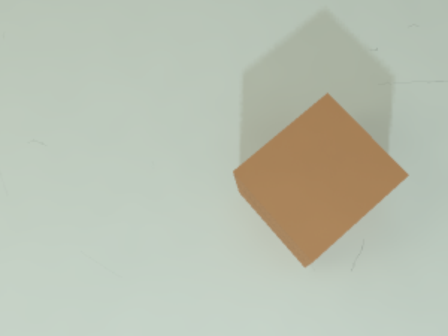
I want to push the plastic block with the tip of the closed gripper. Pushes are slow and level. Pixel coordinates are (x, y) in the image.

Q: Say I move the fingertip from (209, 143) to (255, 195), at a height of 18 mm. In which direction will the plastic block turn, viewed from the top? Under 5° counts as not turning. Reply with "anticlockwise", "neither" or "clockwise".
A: anticlockwise
